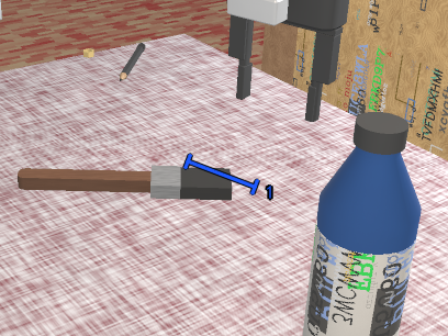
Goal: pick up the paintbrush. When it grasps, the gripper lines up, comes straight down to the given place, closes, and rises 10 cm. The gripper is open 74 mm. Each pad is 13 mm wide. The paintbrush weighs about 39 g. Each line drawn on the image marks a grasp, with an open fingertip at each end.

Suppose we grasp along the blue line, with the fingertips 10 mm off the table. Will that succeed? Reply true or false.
false
